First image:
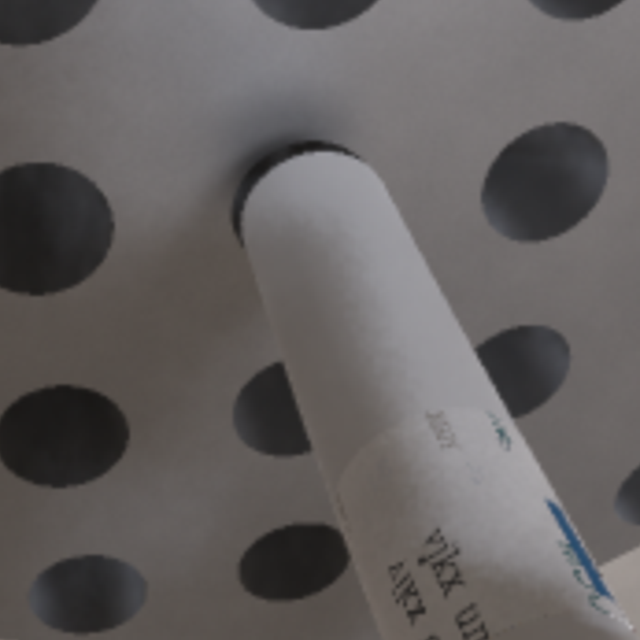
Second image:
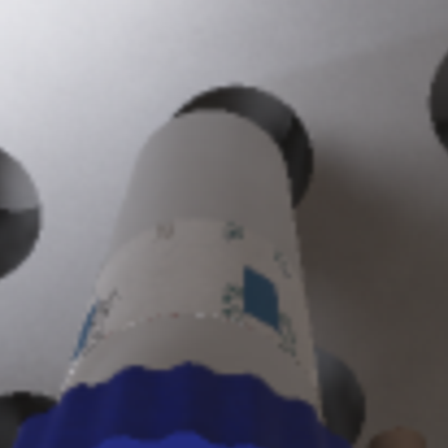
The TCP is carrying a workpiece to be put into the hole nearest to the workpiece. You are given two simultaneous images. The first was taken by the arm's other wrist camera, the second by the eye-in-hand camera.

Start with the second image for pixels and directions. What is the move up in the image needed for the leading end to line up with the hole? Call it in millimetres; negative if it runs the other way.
1.7
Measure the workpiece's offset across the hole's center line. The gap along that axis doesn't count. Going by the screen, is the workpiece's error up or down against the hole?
The error is down on the screen.
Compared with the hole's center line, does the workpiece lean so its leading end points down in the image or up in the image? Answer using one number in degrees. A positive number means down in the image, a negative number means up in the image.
-2
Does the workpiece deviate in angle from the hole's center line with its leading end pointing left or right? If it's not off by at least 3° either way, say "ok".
ok
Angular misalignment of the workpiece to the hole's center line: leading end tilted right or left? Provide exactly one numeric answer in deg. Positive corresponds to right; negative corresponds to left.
1
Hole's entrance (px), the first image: (304, 206)
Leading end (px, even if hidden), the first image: (314, 215)
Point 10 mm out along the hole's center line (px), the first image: (320, 241)
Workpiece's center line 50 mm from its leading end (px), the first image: (409, 434)
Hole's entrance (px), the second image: (235, 161)
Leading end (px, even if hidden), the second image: (209, 184)
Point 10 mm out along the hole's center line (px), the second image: (236, 175)
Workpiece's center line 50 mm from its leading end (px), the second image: (200, 293)
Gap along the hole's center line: 8.9 mm
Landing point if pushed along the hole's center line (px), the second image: (210, 172)
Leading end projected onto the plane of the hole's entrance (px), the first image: (300, 185)
